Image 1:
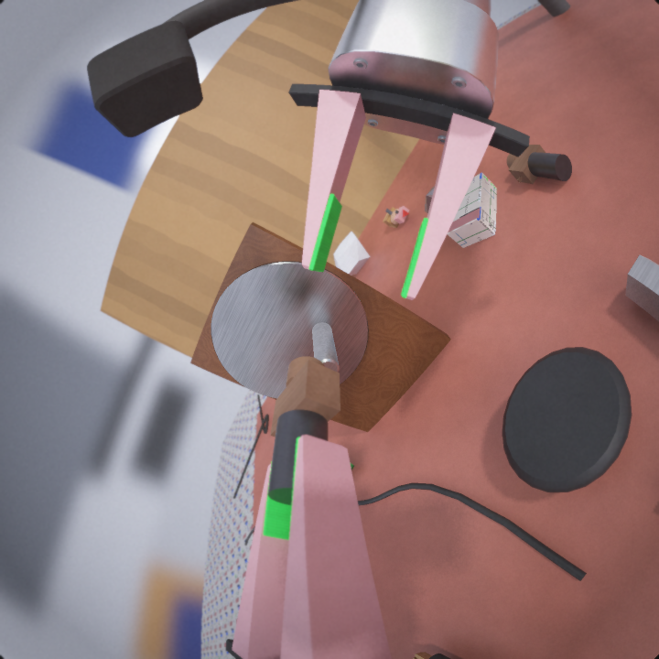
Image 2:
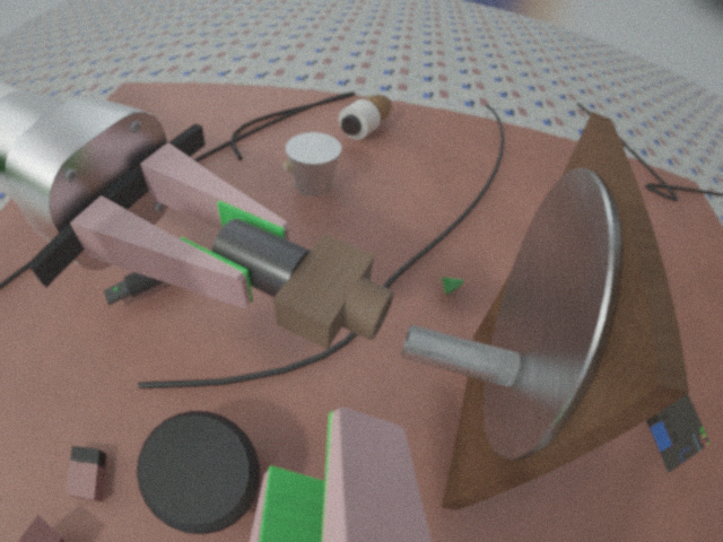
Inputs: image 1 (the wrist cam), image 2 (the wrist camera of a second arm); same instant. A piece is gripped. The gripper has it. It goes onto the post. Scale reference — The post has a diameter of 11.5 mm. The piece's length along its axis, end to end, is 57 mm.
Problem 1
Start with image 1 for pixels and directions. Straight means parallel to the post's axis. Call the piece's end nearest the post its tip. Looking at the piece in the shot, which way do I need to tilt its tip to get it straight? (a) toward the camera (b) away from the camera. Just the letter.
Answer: b
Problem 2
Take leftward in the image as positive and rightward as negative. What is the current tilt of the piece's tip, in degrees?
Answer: -6°
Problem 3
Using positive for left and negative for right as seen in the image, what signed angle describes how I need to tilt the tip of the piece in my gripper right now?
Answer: 6°
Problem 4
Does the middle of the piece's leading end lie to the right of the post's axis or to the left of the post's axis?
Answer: Left
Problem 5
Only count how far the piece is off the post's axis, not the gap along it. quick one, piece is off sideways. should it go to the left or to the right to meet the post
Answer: to the right
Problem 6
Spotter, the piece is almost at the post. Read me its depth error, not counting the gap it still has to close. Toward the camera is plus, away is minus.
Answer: +7.8 mm
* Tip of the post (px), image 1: (327,369)
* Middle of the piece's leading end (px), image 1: (307,369)
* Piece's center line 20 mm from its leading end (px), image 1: (304,406)
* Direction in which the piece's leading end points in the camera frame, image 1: [0.00, -0.61, 0.79]
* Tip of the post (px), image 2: (404,340)
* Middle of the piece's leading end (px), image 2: (383,316)
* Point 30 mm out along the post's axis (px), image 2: (316,314)
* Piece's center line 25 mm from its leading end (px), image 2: (310,282)
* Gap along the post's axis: 8.5 mm
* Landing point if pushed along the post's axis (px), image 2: (410,324)
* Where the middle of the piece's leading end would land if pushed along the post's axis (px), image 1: (306,358)
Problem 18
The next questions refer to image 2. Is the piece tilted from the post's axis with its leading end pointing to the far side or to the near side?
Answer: Near side
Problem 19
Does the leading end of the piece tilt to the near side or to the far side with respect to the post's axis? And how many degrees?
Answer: Near side, 5°
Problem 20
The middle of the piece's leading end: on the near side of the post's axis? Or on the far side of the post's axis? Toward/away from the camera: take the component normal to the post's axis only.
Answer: Near side
